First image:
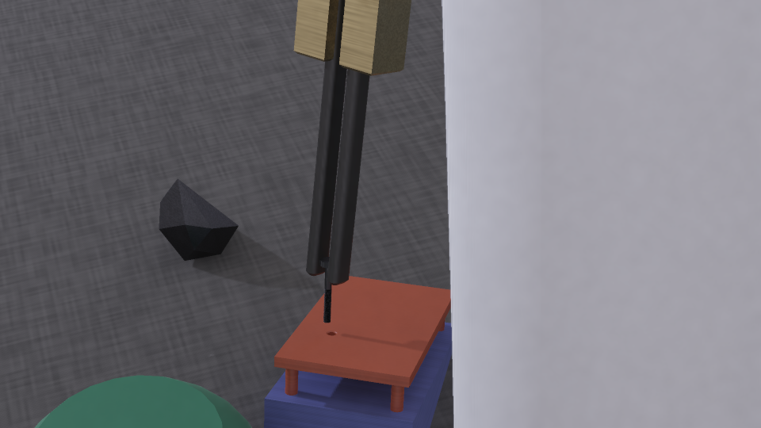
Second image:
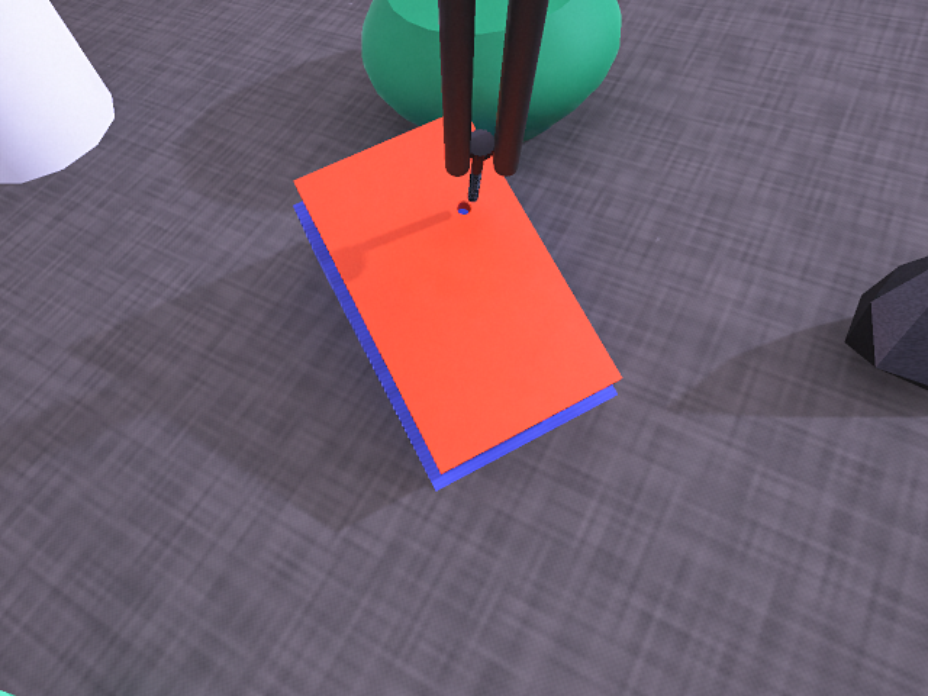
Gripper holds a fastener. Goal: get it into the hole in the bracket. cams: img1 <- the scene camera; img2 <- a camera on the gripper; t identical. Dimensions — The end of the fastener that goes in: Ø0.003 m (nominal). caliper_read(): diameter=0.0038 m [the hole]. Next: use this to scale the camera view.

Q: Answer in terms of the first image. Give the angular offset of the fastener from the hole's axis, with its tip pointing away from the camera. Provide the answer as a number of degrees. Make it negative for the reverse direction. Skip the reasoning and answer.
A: 0
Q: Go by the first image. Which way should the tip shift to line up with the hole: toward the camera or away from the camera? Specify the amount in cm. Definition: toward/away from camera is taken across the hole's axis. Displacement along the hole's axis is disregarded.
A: Toward, 0.1 cm
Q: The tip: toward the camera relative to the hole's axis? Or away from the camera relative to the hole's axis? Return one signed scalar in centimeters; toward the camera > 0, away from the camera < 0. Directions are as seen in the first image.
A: -0.1
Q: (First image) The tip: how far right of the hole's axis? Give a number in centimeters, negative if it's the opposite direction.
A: -0.2
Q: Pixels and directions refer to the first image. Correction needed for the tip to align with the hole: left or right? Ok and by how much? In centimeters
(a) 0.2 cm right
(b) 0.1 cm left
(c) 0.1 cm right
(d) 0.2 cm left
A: a
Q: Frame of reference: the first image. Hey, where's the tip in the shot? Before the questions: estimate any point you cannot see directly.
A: (327,321)
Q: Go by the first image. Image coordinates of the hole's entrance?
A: (331,333)
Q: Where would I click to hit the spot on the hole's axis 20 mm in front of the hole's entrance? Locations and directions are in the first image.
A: (333,287)
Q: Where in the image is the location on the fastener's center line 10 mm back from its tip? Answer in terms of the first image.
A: (327,298)
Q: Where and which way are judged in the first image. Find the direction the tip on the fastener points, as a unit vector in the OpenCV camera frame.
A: [-0.05, 0.95, 0.32]
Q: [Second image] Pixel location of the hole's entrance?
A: (463,207)
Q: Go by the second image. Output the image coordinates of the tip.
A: (472,197)
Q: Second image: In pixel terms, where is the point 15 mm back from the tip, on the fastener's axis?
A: (476,168)
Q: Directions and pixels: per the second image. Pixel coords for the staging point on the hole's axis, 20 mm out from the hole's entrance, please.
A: (467,170)
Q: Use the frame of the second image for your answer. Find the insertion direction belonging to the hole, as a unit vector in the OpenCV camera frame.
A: [-0.05, 0.25, 0.97]
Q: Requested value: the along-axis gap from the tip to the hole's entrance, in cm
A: 0.5 cm
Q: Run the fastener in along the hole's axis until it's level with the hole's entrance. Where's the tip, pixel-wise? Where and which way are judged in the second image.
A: (471,205)
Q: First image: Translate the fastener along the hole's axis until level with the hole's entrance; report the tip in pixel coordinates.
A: (326,332)
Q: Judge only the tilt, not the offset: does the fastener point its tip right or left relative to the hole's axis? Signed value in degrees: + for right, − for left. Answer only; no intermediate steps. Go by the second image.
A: 0
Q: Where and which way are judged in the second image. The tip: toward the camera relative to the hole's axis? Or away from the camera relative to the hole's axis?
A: Away
